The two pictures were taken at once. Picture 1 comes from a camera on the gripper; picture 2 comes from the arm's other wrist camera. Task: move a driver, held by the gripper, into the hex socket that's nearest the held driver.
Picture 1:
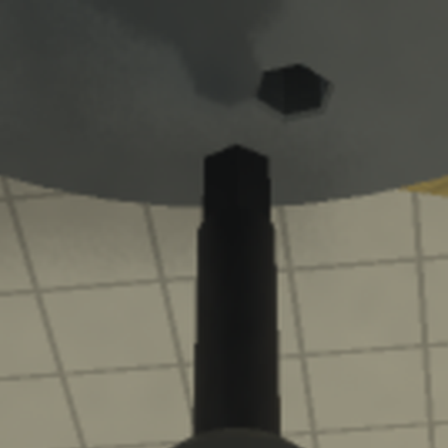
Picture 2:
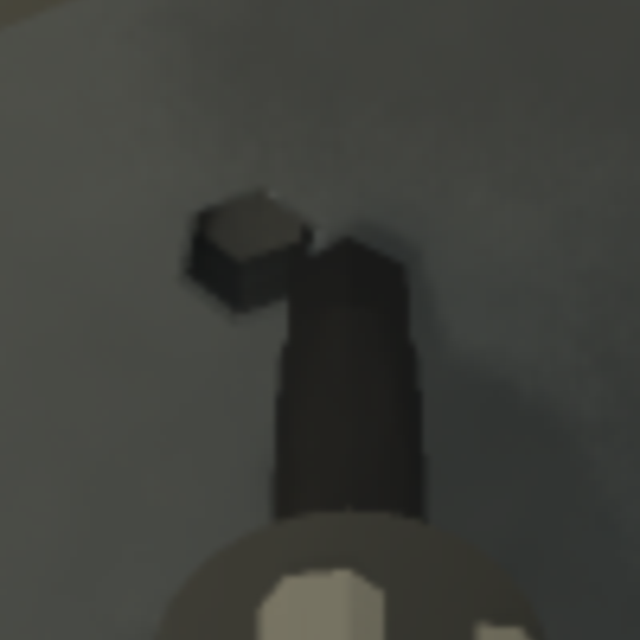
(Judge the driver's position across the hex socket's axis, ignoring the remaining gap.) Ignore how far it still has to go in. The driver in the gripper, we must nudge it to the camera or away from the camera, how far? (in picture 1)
To the camera, 1.5 mm.

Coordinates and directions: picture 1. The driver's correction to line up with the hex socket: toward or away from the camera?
Toward

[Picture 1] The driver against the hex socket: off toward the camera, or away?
away

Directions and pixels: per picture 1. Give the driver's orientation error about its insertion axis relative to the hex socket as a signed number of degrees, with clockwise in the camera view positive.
-11°

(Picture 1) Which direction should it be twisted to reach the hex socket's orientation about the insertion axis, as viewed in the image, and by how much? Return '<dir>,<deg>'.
clockwise,11

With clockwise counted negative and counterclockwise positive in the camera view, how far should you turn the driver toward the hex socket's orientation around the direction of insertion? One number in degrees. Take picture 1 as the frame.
-11°

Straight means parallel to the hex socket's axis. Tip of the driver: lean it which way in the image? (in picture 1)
Right

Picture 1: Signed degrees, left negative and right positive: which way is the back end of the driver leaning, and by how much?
+2°

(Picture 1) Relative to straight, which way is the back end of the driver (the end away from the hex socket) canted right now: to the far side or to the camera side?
Camera side

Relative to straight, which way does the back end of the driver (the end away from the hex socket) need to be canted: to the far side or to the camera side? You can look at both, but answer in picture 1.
Far side

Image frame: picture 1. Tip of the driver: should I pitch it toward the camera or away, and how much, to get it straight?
Toward, 4°

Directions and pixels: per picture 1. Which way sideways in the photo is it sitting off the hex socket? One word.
left

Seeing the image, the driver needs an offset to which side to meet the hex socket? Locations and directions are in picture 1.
The right

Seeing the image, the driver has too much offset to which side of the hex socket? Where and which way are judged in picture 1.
The left
